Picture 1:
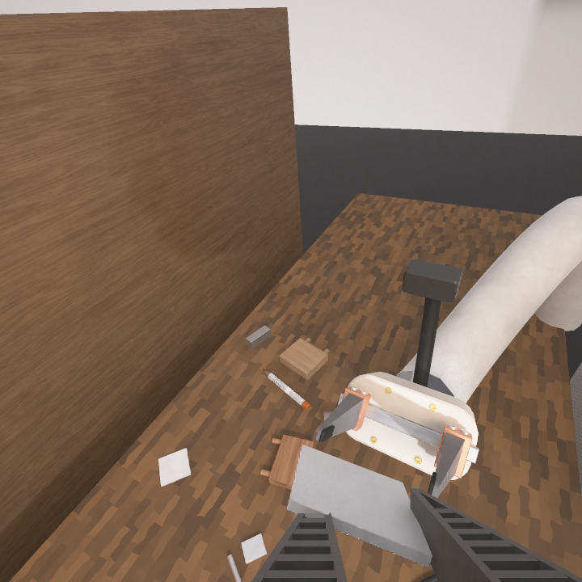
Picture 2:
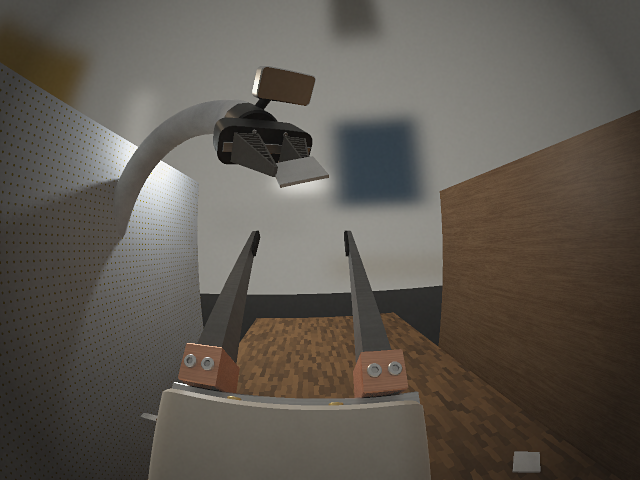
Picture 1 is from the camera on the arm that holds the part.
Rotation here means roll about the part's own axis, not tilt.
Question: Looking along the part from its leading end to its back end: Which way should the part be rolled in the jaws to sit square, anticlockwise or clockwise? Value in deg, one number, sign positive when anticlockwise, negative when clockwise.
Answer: -18
